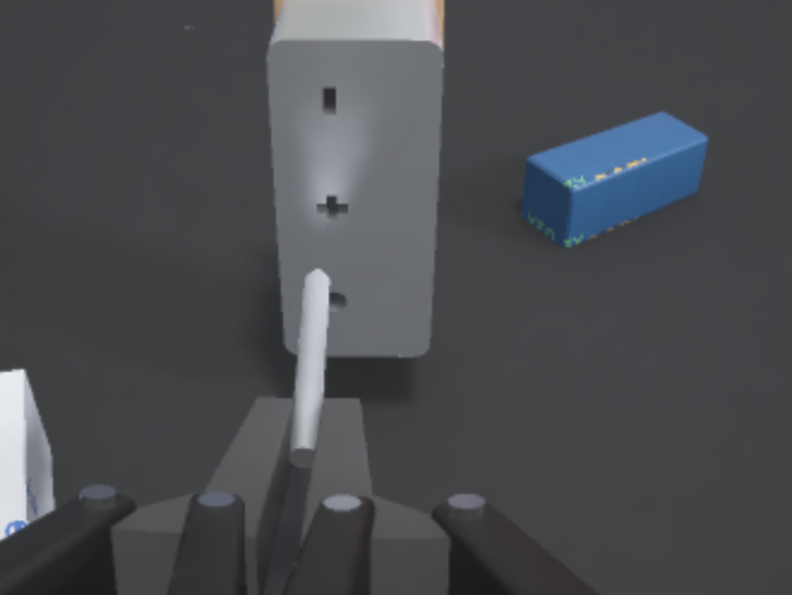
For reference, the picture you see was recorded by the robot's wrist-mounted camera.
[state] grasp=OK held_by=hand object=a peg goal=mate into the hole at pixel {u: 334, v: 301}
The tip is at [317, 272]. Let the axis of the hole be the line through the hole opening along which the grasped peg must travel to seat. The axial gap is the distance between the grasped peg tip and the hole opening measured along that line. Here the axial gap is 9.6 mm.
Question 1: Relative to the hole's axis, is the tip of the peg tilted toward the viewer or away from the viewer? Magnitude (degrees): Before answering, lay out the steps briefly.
If it were straight, the peg would be seen about 38° from end-on
It's seen about 37° from end-on
Its back end leans 38 - 37 = 1° toward the viewer, so its tip points away from the viewer
So: away, 1°
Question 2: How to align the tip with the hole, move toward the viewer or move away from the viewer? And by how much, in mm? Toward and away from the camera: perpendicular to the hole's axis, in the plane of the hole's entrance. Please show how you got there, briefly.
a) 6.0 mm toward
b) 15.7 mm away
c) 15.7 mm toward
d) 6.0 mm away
Tip at [317, 272], hole at [334, 301]
Gap along the axis ≈ 9.6 mm
Pushed straight in, it lands at [320, 246]
Its miss has a component of 53.7 px toward the viewer
Scale that way ≈ 3.43 px/mm
Offset = 53.7 / 3.43 = 15.7 mm
So: b
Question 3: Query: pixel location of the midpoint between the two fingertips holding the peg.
[308, 428]
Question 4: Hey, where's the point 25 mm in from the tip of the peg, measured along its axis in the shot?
[312, 349]
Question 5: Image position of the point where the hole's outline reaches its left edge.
[321, 300]
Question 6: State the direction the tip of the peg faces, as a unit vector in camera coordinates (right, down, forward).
[0.00, -0.46, 0.89]
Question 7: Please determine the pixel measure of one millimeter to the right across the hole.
4.3
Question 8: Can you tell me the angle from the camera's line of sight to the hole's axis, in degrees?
39°
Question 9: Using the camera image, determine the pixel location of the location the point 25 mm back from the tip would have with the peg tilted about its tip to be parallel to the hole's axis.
[309, 350]
